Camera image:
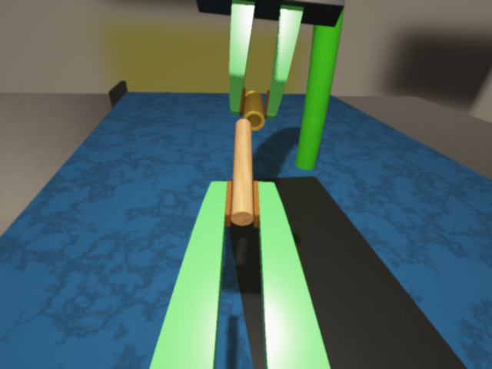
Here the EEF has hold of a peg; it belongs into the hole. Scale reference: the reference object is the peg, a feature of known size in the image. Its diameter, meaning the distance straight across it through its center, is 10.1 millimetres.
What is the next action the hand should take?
Shift the peg 7.5 mm right and 11.7 mm farther from the camera. Then slide it straight in.
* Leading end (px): (243, 125)
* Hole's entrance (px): (254, 121)
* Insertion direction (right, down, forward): [0.00, -0.71, 0.71]
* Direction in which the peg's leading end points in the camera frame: [0.00, -0.71, 0.71]
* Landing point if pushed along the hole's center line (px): (243, 107)
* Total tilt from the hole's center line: 0°
